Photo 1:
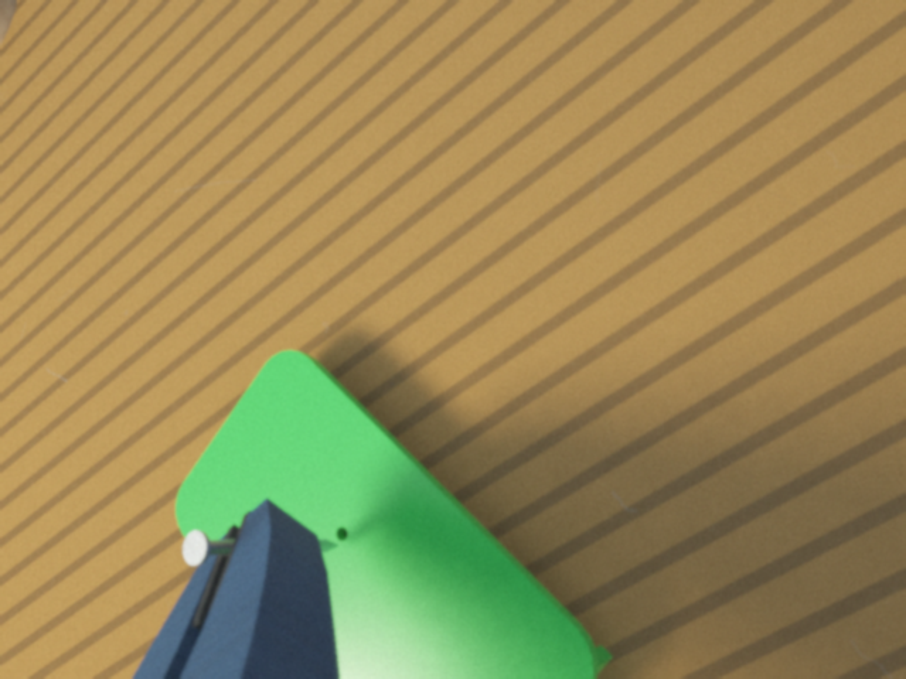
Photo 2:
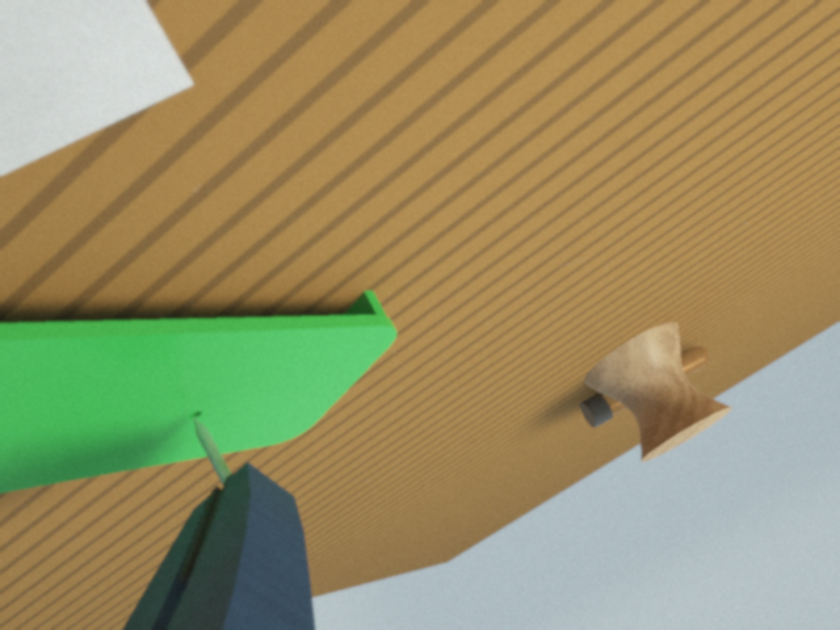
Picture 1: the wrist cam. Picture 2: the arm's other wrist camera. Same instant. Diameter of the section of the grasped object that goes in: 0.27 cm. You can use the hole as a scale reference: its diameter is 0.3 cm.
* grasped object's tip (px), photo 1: (338, 545)
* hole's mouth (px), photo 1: (341, 533)
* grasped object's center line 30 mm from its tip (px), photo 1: (230, 547)
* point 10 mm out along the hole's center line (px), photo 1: (313, 537)
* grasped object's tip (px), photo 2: (193, 417)
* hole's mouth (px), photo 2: (195, 415)
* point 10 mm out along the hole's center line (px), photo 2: (210, 455)
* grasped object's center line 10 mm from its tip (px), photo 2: (214, 456)
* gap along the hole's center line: 1.4 mm
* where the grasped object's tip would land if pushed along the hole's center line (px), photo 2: (191, 411)
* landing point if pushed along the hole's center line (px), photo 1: (341, 545)
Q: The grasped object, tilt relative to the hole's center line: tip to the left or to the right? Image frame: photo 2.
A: left
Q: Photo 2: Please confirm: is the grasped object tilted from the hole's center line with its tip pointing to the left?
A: yes
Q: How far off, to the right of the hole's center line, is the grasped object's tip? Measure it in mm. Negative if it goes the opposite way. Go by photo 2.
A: -0.4
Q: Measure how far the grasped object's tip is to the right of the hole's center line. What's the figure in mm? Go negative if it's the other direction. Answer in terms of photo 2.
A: -0.4
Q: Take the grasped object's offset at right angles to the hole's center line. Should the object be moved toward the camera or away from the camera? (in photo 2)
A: away from the camera
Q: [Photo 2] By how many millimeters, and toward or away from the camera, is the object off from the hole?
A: 2.3 mm toward the camera.
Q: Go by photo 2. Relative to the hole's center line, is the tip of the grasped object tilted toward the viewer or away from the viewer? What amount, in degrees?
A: toward, 3°
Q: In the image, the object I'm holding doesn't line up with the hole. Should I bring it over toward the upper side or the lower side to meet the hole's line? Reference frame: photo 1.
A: upper
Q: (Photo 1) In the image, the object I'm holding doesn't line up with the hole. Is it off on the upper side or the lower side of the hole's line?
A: lower
